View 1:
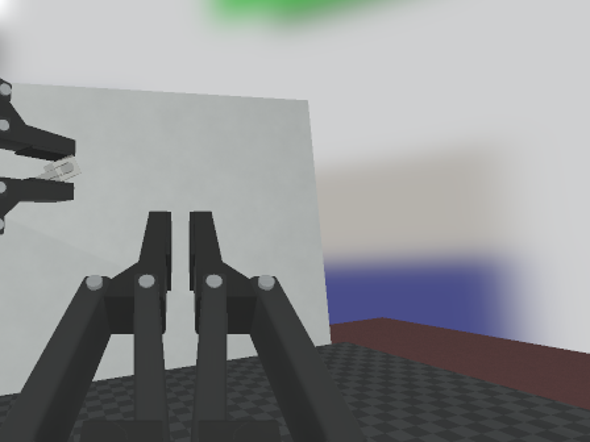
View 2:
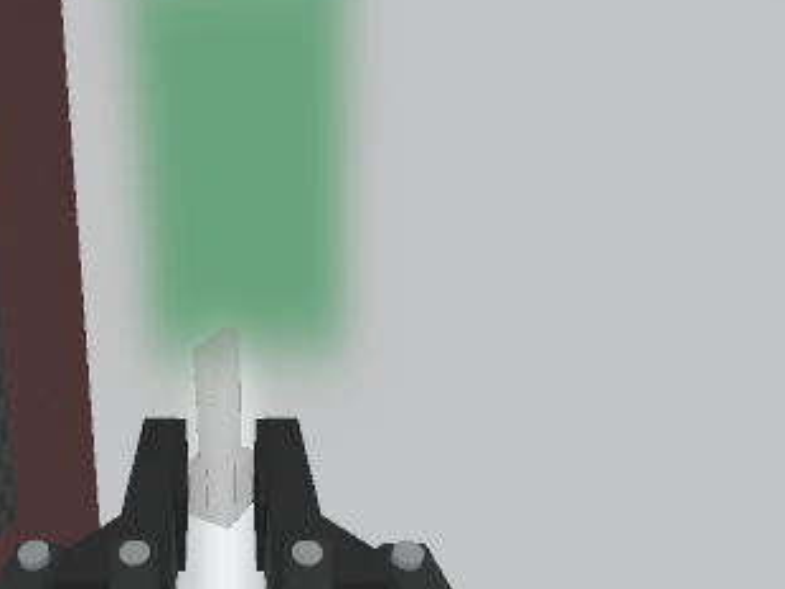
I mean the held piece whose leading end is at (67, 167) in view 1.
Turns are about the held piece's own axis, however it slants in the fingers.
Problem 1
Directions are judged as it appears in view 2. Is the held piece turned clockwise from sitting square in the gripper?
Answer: yes

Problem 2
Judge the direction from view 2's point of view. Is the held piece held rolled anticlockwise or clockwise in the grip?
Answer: clockwise

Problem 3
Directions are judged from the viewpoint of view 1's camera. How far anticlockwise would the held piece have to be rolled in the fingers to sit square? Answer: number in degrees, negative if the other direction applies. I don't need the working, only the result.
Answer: -30

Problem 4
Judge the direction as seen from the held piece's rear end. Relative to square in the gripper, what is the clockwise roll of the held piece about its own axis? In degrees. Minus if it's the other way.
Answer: +30
